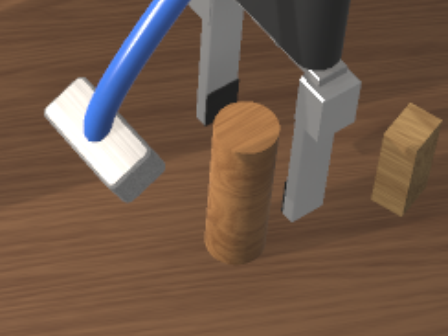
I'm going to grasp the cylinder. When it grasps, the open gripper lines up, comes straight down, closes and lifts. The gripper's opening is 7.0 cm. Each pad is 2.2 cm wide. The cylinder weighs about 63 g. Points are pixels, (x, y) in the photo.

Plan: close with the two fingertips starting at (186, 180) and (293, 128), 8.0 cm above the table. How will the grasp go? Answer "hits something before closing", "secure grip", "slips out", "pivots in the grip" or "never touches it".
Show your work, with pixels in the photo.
Way in: clear.
The fingers overlap it by 2.5 cm from their tips.
Width at the pads: 3.5 cm
Once gripped, the pads press on it head-on.
Weight: about 63 g
Center of mass: (240, 185), 0.2 cm horizontally from the middle of where it's gripped
The pads can hold that.
Answer: secure grip
